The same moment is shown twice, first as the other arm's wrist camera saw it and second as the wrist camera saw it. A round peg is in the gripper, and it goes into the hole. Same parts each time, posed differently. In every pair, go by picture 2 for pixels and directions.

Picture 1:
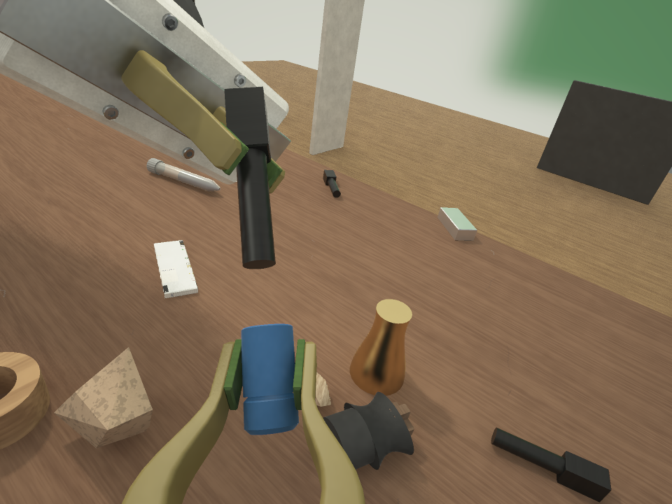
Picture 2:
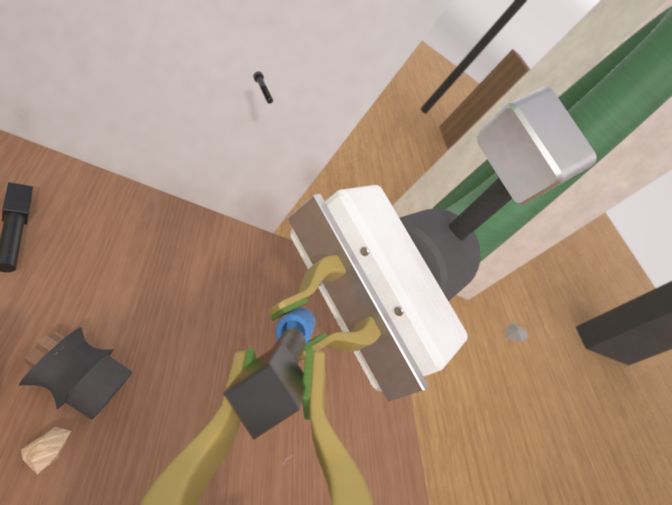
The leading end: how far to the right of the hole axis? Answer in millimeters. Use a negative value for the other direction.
2.1
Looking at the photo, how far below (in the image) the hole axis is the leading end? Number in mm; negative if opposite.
0.1

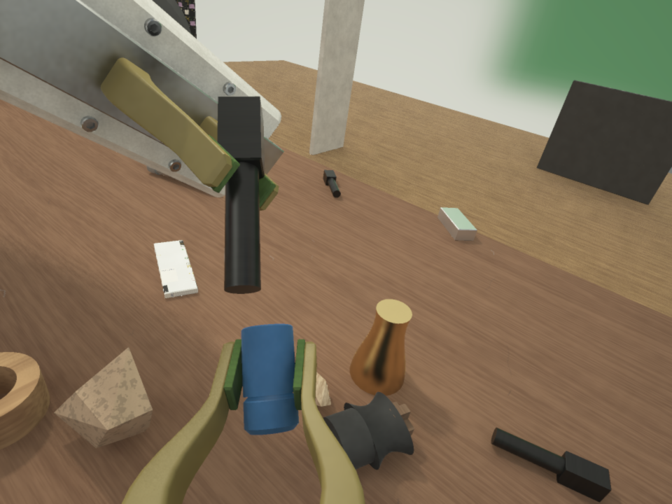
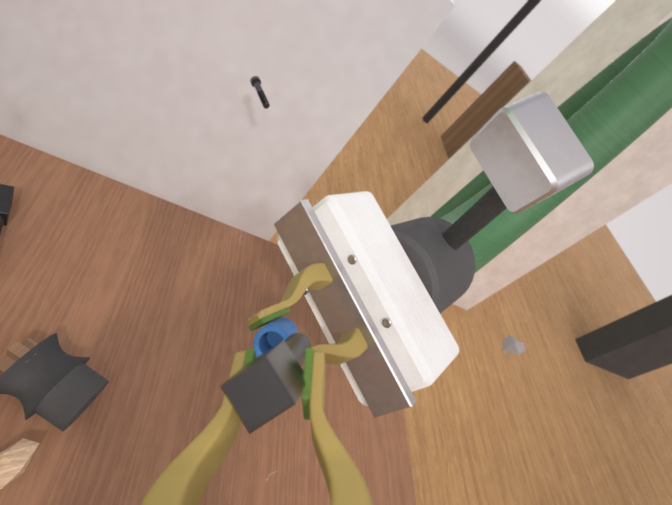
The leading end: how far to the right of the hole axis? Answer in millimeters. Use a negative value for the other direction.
11.1
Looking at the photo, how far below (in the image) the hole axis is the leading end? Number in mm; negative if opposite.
-1.1
